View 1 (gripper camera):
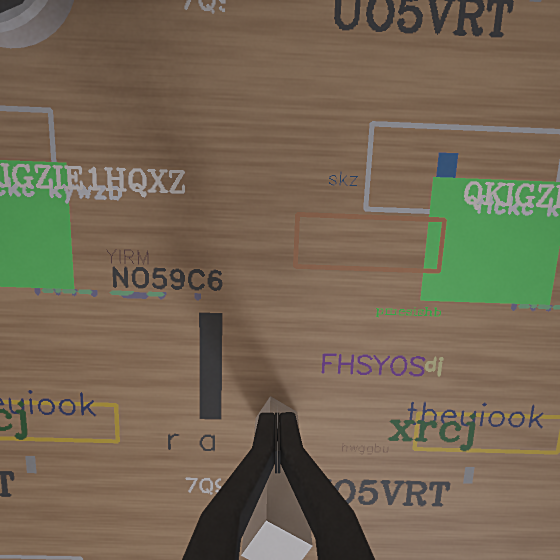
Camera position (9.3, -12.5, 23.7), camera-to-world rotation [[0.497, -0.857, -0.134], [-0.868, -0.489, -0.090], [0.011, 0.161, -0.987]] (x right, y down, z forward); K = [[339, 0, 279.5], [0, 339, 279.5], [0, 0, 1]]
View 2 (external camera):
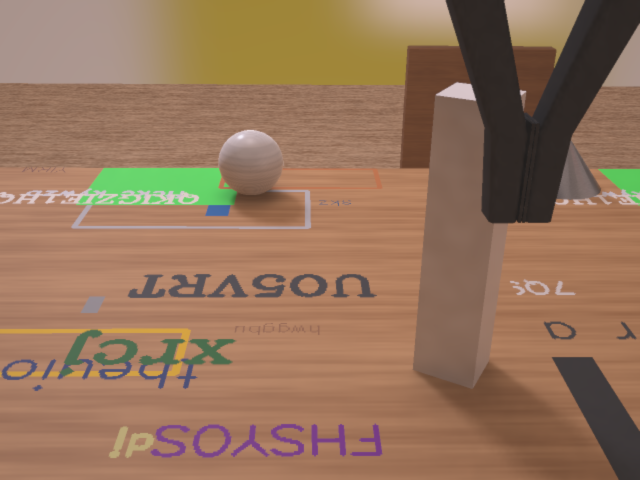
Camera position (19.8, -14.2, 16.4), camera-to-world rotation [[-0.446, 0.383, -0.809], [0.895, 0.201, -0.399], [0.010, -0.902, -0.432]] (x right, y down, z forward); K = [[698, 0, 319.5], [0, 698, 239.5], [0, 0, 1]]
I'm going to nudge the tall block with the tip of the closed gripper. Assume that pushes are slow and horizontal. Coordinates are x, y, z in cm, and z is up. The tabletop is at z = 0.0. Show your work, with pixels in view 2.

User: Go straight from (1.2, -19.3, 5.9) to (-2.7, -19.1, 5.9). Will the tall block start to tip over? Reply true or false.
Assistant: Center of mass: (464, 241)
Path: (438, 283) to (477, 236)
The push is 5.9 cm up, and the edge of the base is 1.1 cm past the center of mass.
Tipping takes table friction over about 0.2, and most tables have more.
Answer: true
